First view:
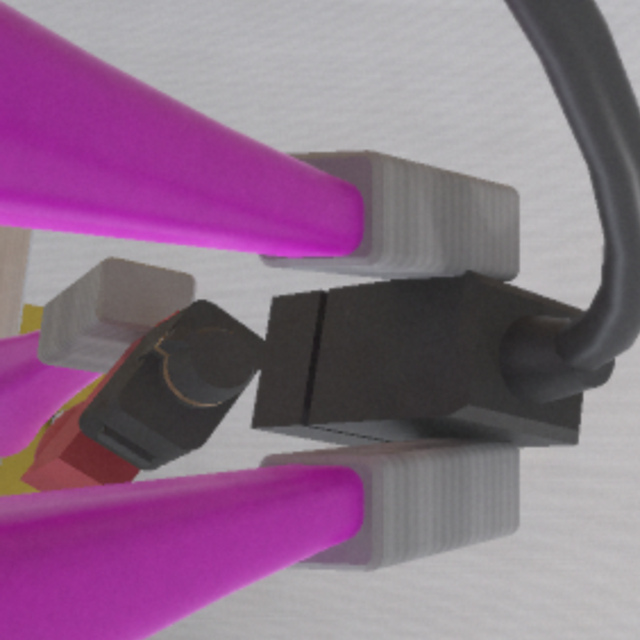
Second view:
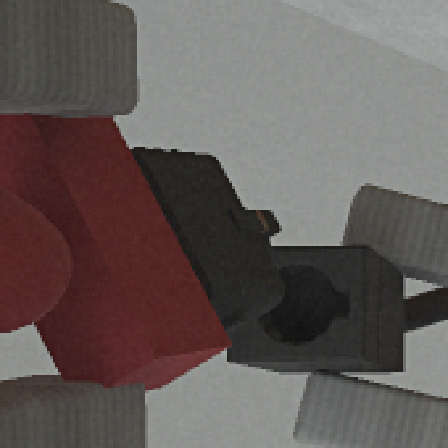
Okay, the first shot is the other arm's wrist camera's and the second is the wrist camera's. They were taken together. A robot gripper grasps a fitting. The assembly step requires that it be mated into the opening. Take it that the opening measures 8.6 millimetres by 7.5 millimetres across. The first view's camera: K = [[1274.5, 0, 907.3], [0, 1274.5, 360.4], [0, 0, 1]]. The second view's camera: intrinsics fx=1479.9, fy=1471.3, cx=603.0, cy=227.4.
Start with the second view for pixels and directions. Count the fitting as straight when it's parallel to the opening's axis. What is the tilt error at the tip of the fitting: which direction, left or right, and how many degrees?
Right, 10.9°
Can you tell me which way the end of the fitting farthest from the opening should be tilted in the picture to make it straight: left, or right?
Right
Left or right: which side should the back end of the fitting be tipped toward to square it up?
Right
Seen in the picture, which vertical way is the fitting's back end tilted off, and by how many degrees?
Down, 8.4°
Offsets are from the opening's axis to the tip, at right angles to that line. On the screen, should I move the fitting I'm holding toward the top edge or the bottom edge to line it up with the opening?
bottom
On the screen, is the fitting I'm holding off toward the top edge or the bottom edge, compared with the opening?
top
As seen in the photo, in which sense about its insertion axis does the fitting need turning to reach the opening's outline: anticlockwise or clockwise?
clockwise
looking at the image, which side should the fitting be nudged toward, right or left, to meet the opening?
right
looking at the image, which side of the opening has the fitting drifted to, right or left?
left
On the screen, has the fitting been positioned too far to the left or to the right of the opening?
It has been positioned too far to the left.
